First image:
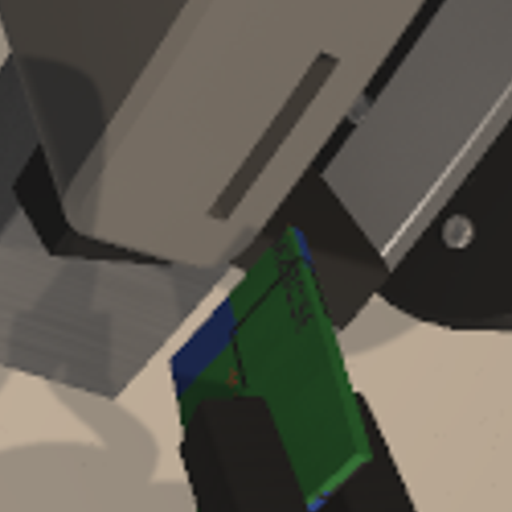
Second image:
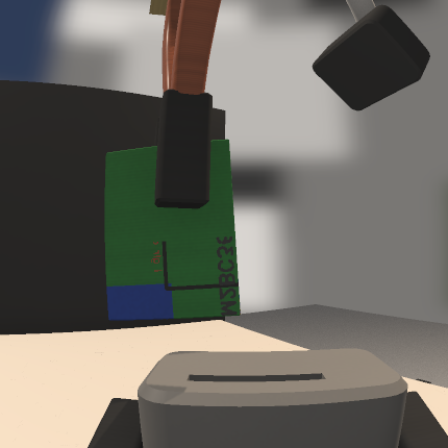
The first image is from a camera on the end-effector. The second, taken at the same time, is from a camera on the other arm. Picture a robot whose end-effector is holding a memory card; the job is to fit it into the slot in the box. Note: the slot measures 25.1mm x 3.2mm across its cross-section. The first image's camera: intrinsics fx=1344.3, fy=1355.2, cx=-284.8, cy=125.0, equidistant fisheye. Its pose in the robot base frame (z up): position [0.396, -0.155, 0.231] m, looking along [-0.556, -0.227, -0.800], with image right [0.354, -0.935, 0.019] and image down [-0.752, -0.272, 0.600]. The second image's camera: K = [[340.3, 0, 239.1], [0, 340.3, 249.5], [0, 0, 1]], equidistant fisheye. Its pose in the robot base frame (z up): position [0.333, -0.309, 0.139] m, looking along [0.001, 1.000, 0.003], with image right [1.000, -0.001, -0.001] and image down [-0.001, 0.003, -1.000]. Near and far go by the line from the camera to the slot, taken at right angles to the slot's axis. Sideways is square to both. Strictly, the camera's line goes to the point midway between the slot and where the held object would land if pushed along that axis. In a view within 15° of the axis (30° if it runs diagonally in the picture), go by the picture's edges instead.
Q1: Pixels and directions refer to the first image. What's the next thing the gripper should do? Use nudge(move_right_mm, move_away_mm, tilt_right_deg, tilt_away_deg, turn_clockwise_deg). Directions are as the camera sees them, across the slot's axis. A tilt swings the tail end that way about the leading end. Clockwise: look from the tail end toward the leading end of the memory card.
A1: nudge(12.0, -8.8, 6, 2, -1)

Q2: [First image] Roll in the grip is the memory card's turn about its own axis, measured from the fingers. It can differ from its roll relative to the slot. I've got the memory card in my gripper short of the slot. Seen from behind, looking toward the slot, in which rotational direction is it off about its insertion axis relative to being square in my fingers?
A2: Clockwise

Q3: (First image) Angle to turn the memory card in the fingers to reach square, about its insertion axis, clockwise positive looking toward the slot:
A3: -18°
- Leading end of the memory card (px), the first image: (233, 297)
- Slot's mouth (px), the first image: (272, 139)
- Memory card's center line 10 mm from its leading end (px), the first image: (249, 362)
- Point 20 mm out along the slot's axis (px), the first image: (331, 255)
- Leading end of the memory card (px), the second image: (173, 318)
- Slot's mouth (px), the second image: (256, 378)
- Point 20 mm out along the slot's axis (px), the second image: (257, 269)
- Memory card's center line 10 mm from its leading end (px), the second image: (169, 262)
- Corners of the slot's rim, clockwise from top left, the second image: (189, 374), (321, 373), (326, 379), (186, 380)
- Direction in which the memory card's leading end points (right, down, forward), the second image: [0.07, 0.99, -0.09]
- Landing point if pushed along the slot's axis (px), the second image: (175, 377)
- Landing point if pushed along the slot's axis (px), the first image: (206, 232)

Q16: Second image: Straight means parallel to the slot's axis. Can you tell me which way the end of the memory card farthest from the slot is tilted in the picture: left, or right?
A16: Left
